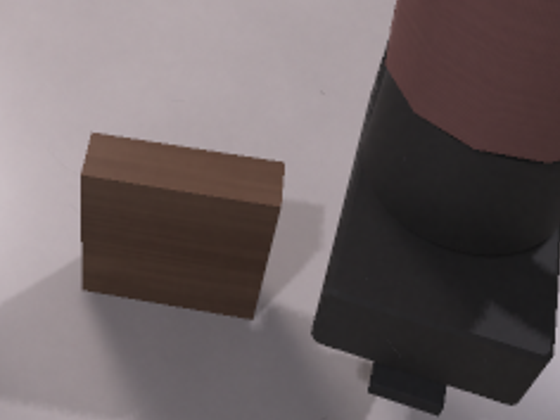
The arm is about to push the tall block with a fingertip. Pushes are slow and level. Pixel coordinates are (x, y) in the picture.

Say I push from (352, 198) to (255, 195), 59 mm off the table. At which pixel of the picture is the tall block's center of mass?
(176, 230)

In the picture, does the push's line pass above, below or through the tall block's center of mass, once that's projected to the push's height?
Through it

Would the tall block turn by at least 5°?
No.
